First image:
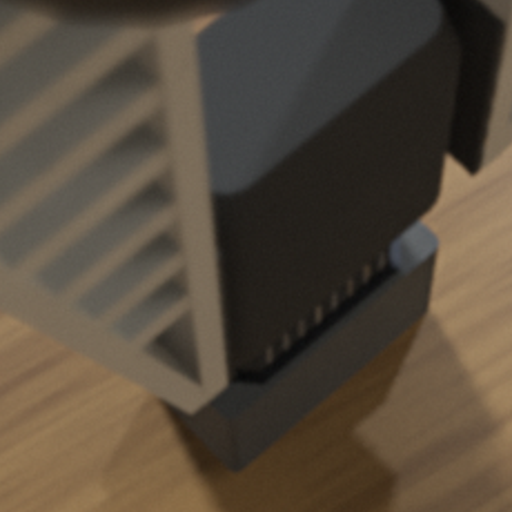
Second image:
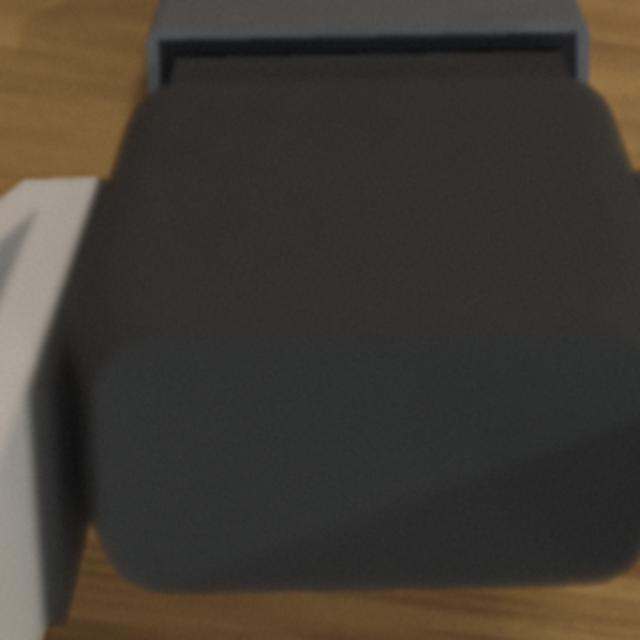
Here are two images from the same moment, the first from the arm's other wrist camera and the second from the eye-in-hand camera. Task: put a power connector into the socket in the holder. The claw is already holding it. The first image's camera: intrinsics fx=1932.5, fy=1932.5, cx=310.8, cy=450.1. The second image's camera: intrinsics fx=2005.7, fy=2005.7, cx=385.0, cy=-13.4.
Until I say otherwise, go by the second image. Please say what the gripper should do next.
It's lined up and straight, so push it straight in.
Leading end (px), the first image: x=291, y=283
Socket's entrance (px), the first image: x=291, y=284
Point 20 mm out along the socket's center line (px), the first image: x=290, y=186
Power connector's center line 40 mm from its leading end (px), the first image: x=286, y=59
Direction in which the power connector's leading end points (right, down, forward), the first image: [0.00, 0.32, 0.95]
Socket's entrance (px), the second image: x=369, y=124
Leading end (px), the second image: x=370, y=125
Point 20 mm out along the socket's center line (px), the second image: x=372, y=261
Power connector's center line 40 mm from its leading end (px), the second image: x=376, y=461
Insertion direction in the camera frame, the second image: [-0.02, -0.28, 0.96]
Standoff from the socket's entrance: 0.2 mm
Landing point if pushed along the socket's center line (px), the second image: x=370, y=124
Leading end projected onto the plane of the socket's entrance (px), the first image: x=291, y=284
